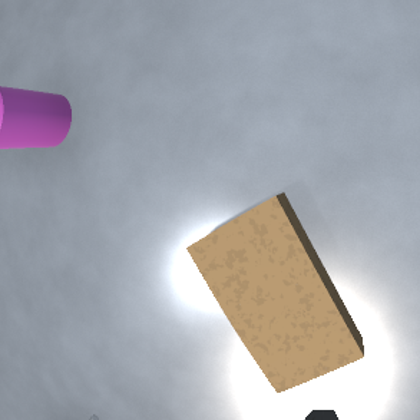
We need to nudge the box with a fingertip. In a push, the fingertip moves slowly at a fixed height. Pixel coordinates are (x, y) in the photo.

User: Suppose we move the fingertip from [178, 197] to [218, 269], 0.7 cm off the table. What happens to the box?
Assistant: It slides, and turns counterclockwise by about 15° (seen from above).

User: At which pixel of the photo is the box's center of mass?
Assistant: [279, 296]
